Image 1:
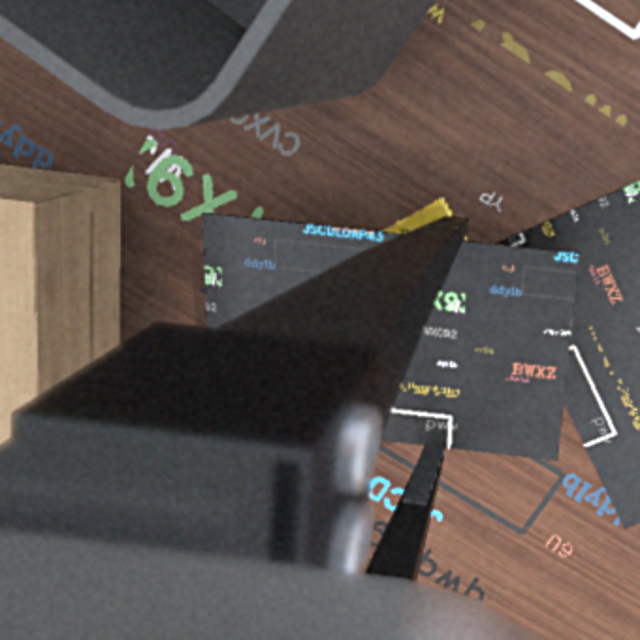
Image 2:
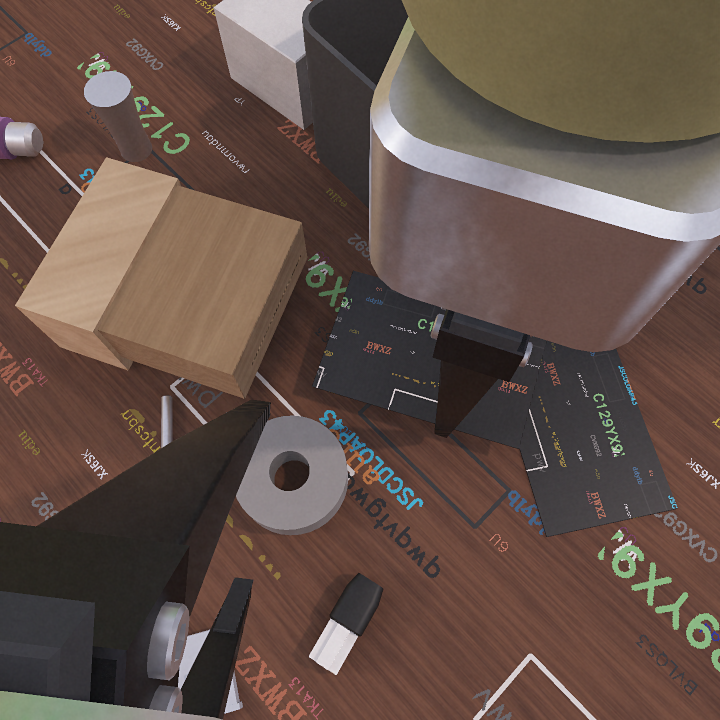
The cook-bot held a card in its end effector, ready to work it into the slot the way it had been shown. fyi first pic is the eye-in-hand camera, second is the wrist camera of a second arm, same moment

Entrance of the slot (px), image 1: (91, 326)
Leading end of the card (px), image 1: (207, 320)
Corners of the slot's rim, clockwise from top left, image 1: (89, 217), (93, 215), (93, 429), (90, 432)
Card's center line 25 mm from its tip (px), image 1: (311, 332)
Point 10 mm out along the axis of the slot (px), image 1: (134, 332)
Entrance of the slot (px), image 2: (277, 308)
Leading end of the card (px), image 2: (332, 327)
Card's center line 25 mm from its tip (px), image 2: (389, 343)
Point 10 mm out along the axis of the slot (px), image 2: (299, 315)
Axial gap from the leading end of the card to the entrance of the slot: 23.6 mm
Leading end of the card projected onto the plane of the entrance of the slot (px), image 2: (280, 310)
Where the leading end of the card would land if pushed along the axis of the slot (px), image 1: (108, 308)
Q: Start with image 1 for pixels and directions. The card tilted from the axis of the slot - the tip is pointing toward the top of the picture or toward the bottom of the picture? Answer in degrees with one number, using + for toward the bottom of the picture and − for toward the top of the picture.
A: 1
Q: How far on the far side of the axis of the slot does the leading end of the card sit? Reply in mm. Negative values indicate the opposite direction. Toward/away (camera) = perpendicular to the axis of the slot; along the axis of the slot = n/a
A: 4.6
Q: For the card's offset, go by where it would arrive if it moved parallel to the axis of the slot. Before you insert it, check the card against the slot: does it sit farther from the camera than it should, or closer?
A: Farther
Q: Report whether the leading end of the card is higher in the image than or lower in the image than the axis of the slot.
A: Higher
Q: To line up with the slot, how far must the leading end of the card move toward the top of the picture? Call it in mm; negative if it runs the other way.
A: -4.6
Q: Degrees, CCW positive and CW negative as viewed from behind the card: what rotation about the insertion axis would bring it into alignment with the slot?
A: -5°
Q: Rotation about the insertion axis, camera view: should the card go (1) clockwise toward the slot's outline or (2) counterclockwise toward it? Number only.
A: 1
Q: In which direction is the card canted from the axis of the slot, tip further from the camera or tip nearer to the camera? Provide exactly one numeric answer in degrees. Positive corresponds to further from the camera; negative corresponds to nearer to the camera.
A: 2
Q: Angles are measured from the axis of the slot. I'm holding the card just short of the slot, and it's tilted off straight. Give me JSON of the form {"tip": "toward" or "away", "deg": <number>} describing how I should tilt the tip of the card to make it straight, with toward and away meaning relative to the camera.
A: {"tip": "toward", "deg": 2}
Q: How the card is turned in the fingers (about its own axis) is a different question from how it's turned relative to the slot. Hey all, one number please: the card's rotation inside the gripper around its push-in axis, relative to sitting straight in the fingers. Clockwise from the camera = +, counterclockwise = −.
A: -5°
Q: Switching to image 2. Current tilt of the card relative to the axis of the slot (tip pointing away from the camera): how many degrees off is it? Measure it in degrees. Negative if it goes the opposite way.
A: 1
